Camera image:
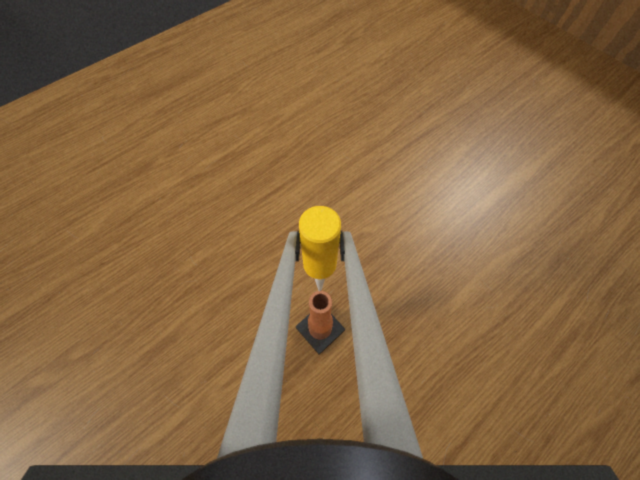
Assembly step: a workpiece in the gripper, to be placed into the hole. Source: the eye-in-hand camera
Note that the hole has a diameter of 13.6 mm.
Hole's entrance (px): (320, 301)
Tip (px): (319, 289)
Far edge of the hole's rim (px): (320, 293)
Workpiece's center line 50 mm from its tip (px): (319, 264)
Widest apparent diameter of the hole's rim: 17 px
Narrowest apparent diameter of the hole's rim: 16 px
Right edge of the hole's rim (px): (328, 301)
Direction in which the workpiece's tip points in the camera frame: [0.00, 0.44, 0.90]

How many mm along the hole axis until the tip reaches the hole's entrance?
Hard to tell at this size: about 17 to 47 mm. A closer look would help.
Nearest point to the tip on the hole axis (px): (320, 288)
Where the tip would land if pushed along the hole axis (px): (319, 302)

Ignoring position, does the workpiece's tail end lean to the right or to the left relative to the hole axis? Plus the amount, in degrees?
0°

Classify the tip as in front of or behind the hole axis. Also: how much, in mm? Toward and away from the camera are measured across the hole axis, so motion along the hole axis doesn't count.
In front, 1 mm

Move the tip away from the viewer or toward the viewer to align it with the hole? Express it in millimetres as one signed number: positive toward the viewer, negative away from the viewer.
-1
